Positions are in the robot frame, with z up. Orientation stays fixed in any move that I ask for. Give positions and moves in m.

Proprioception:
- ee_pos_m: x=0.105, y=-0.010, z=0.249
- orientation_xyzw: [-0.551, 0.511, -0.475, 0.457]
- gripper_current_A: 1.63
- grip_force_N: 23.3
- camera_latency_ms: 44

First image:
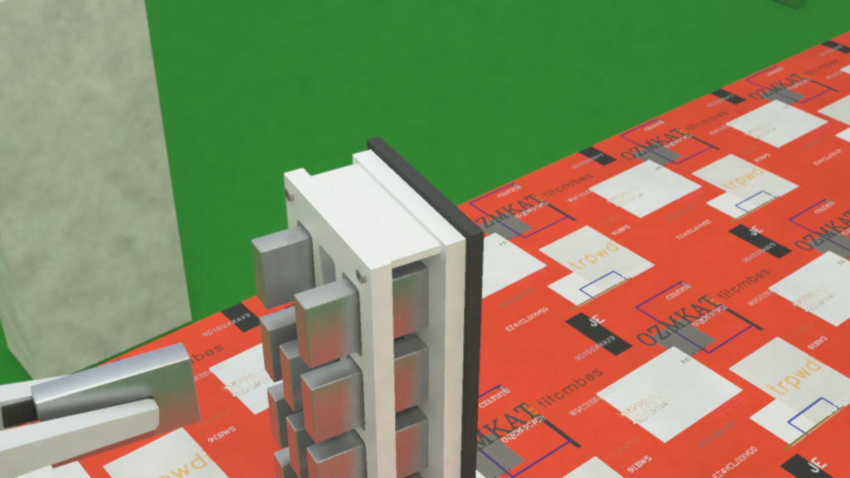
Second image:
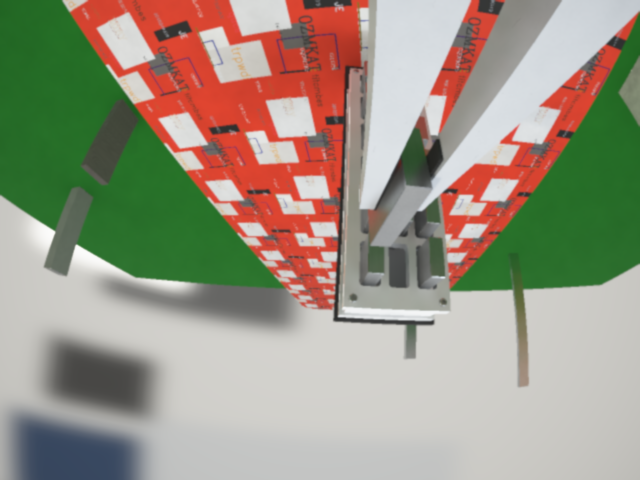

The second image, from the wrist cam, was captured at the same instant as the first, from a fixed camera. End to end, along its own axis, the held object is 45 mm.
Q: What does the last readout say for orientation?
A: [-0.551, 0.511, -0.475, 0.457]
